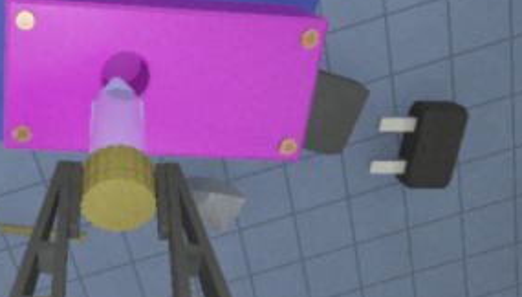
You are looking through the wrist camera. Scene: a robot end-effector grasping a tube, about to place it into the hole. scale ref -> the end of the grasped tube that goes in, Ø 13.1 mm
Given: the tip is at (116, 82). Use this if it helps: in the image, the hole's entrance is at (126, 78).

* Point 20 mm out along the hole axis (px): (135, 97)
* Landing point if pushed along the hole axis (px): (112, 70)
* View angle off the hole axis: 15 degrees
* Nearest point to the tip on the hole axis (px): (132, 90)
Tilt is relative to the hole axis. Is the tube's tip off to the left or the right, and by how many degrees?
The right, 5°
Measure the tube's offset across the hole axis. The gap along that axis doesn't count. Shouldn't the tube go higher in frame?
No
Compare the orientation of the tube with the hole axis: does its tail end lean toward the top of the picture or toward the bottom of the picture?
Down
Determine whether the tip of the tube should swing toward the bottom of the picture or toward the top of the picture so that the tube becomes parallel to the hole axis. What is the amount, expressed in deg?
21 degrees down
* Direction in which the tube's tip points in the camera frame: [0.01, -0.70, 0.71]
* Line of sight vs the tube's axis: 35 degrees
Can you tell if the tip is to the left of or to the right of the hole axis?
Left
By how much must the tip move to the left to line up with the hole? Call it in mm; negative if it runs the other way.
-4.2
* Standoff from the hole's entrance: 13.4 mm
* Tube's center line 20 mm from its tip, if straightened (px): (125, 103)
